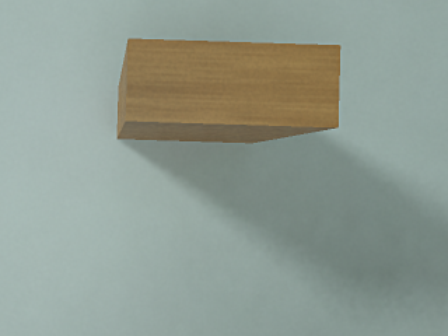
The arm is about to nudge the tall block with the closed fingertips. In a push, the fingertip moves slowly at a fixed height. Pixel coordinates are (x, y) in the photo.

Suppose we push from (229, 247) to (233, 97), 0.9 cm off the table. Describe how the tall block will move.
It slides, and turns counterclockwise by about 40° (seen from above).

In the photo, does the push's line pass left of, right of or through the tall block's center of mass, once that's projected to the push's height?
Right of it

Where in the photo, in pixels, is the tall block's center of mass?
(203, 102)

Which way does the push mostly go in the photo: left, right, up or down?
up
